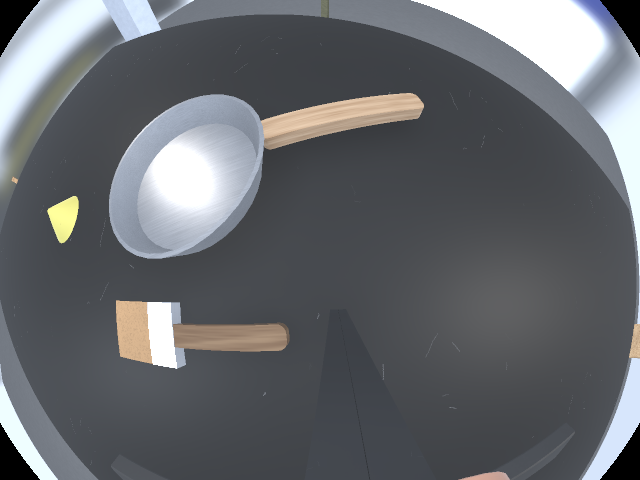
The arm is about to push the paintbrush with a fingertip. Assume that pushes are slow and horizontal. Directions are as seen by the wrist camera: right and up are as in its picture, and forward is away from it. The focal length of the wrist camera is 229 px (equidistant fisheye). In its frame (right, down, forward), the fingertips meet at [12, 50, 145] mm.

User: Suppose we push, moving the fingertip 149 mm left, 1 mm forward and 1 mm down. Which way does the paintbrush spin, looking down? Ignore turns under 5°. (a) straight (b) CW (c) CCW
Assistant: c

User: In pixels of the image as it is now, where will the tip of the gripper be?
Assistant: [151, 303]
